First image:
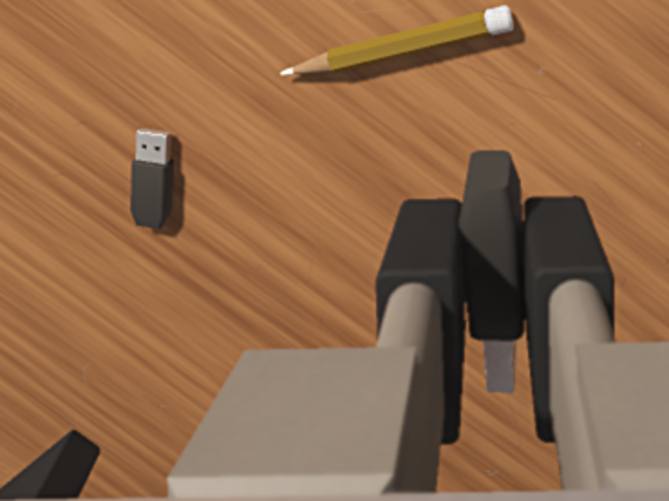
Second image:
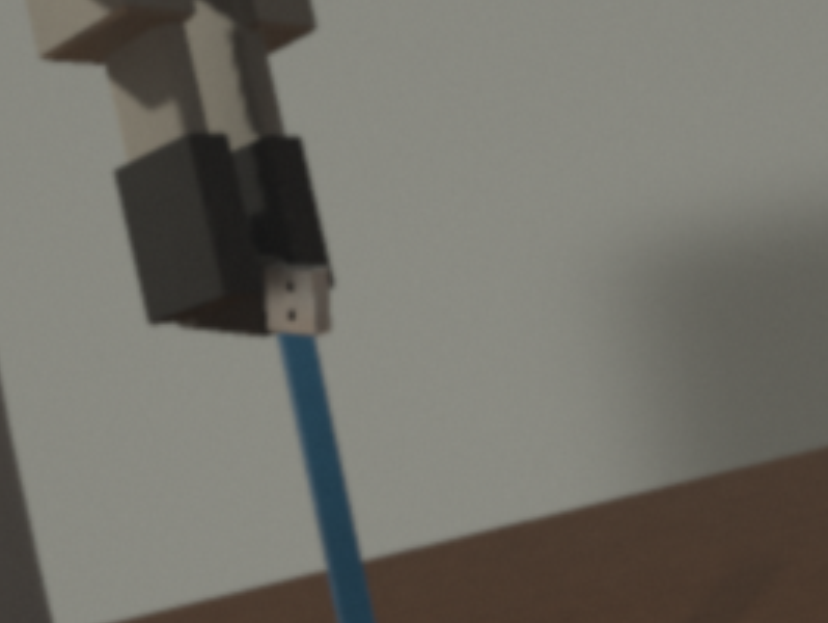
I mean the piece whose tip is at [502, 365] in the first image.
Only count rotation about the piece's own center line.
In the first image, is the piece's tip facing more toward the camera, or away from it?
Away

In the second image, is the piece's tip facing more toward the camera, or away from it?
Toward
